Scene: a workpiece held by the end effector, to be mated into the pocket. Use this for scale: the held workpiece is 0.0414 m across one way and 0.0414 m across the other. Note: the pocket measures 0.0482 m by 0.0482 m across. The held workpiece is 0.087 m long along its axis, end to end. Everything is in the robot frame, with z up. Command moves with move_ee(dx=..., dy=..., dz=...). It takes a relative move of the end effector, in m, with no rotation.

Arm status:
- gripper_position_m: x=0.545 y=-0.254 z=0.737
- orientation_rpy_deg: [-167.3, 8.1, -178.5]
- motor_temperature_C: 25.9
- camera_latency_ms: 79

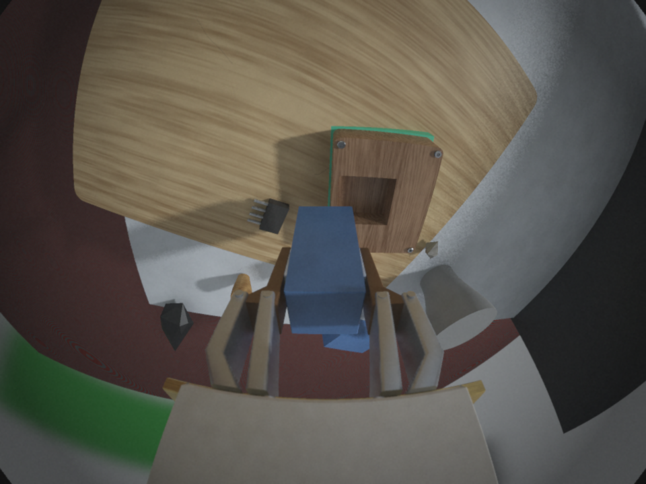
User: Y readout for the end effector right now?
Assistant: -0.254 m
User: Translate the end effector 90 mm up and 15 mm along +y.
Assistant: move_ee(dx=0.000, dy=0.015, dz=0.090)
